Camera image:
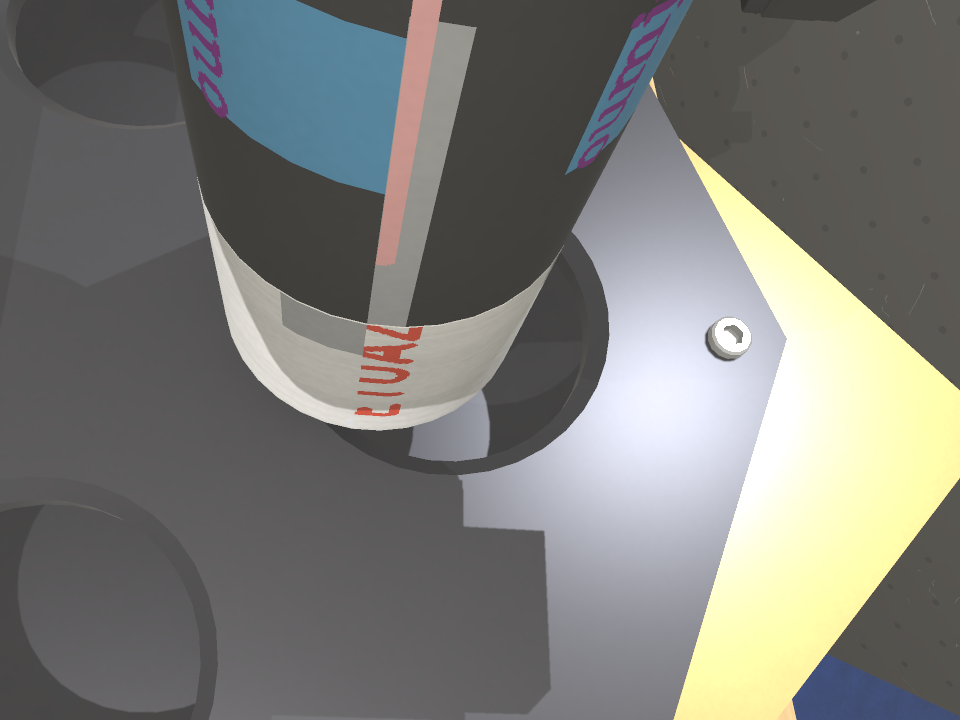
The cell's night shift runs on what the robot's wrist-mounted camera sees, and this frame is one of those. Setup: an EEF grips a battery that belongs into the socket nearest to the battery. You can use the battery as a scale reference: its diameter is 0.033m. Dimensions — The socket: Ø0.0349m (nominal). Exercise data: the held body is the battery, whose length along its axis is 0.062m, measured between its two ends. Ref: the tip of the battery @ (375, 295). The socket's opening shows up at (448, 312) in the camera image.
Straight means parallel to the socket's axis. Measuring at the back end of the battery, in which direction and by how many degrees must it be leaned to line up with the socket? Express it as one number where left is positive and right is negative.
+3°
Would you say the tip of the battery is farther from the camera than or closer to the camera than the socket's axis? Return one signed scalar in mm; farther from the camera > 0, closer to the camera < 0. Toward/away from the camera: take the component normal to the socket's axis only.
0.1
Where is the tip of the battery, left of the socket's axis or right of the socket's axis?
Left
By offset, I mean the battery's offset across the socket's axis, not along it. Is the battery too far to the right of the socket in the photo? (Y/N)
N
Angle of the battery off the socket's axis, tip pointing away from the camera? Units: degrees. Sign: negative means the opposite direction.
-5
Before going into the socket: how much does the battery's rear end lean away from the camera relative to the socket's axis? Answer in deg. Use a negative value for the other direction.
5
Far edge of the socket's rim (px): (461, 186)
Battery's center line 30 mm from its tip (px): (401, 115)
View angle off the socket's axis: 24°
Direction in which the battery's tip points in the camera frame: [-0.19, 0.41, 0.89]
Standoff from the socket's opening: 1.6 mm
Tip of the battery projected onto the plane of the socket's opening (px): (374, 301)
